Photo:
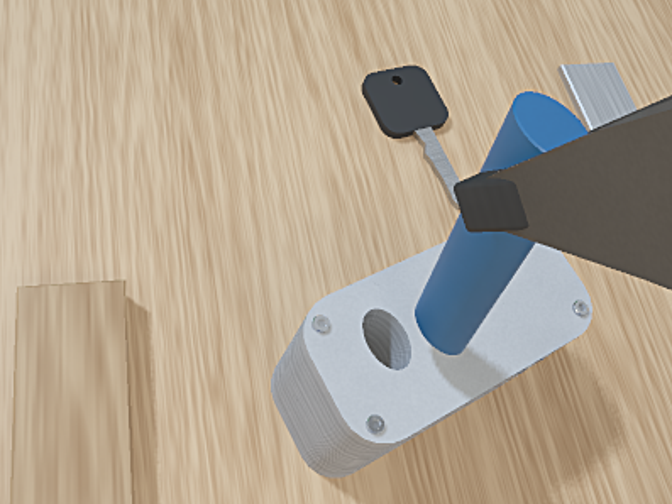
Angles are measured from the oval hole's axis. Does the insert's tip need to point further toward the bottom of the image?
No

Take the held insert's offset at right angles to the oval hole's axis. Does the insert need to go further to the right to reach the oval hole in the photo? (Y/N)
N

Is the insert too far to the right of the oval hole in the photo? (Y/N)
Y

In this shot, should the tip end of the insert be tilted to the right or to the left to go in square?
It should be tilted to the left.
